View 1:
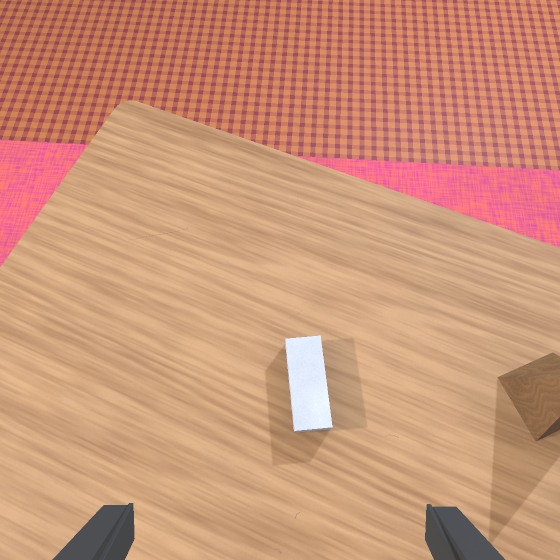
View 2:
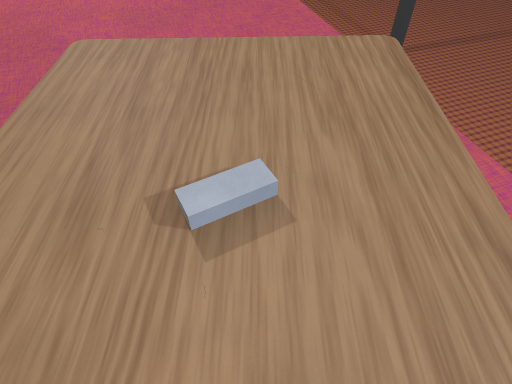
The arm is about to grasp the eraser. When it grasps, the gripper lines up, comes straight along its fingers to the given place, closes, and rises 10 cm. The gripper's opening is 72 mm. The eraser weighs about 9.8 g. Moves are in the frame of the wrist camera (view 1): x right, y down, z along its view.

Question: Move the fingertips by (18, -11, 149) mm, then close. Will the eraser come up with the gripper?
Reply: No.

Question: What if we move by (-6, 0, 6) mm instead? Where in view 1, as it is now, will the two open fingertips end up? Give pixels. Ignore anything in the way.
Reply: (116, 509) and (394, 510)

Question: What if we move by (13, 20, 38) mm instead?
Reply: (211, 521) and (430, 522)

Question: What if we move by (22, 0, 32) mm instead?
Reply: (234, 468) and (463, 469)
